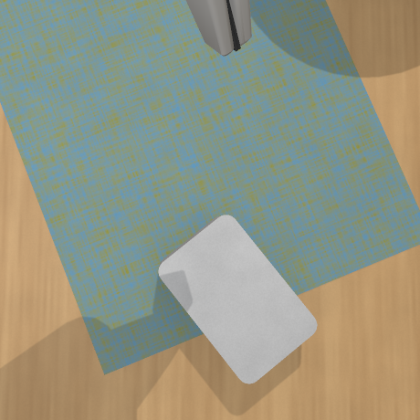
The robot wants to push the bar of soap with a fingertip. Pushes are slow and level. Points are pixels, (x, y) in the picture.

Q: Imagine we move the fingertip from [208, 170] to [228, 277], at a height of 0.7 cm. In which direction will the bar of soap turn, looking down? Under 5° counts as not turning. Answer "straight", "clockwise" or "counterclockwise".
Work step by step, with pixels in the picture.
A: In the picture, it goes mostly down.
The center of mass is at [234, 294].
The push's line passes through the center of mass.
Pushing down, through the center of mass, slides it with almost no turn.
Answer: straight
